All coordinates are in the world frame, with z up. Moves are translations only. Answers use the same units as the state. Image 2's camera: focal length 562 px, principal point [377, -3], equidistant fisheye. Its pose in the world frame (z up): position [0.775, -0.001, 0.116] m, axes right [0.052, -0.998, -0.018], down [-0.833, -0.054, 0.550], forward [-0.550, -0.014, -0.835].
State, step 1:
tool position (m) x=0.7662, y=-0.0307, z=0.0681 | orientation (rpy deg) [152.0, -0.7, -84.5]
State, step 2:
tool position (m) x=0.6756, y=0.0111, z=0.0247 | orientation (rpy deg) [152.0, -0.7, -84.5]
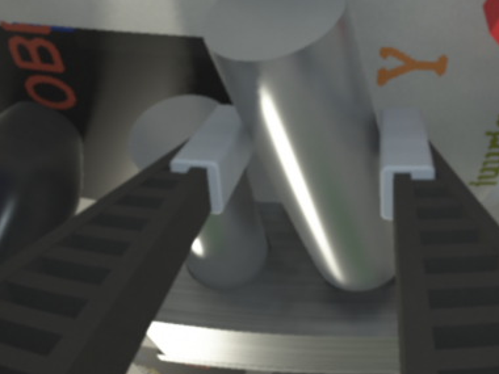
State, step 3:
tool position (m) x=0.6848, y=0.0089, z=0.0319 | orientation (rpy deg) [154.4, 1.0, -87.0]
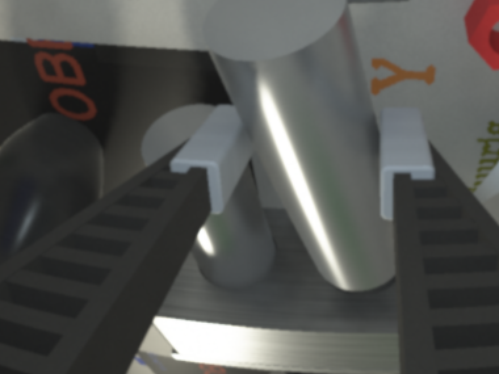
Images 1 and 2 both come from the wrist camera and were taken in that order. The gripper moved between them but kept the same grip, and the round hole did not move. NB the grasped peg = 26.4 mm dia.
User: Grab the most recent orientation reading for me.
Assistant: [154.4, 1.0, -87.0]
